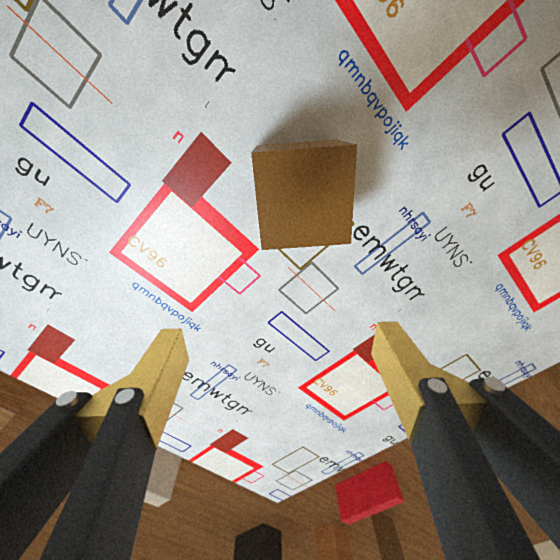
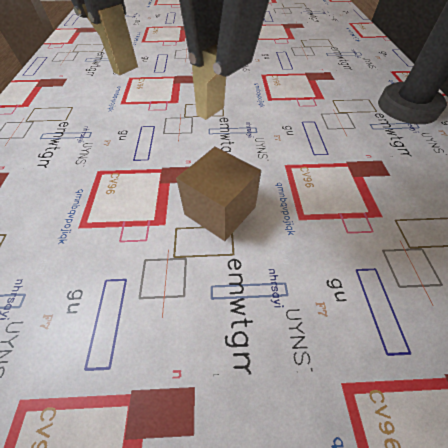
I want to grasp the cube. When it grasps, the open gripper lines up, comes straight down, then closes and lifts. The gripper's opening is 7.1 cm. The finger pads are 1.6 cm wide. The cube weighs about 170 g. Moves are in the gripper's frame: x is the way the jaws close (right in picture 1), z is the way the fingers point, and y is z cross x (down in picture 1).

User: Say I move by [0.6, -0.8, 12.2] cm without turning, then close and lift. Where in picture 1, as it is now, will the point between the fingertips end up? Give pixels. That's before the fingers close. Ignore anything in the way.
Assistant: [284, 221]

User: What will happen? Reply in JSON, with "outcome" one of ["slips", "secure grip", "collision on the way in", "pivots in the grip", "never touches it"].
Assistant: {"outcome": "collision on the way in"}

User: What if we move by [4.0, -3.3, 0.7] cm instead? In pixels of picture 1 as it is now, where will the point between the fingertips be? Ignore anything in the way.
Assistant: [394, 250]

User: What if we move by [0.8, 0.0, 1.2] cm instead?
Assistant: [298, 321]
